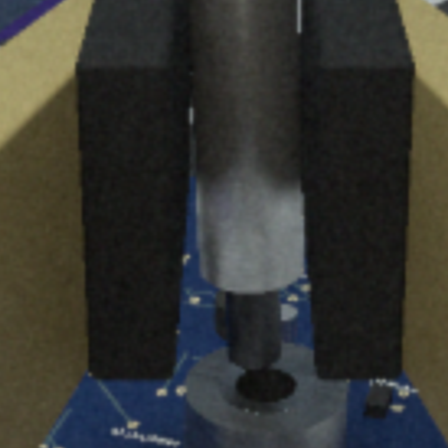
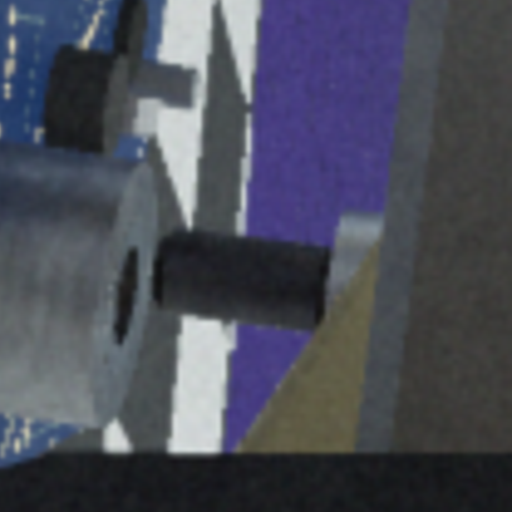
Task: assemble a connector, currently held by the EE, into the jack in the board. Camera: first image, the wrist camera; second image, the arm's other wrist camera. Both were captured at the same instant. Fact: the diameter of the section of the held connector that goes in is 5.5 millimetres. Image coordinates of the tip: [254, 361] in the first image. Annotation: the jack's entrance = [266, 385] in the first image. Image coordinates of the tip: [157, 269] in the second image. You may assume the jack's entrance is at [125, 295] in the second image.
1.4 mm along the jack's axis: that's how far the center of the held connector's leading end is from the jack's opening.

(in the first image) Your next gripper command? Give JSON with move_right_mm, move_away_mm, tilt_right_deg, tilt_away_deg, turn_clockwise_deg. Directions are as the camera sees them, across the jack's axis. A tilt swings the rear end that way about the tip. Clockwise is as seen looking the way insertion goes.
{"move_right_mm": 1.2, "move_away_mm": -2.3, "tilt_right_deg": 2, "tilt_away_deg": 0, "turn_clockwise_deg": 0}
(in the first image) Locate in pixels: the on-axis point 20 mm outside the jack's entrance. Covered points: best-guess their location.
[267, 207]
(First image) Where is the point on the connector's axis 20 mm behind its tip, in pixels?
[249, 184]
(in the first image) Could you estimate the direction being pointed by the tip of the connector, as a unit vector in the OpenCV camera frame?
[0.03, 0.93, 0.37]
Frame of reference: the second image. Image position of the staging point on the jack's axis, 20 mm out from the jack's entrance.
[452, 345]
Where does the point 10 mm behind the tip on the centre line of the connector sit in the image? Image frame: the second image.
[319, 289]
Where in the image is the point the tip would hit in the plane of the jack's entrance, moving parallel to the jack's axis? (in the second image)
[135, 265]
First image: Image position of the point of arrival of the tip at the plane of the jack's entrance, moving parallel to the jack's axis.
[254, 372]
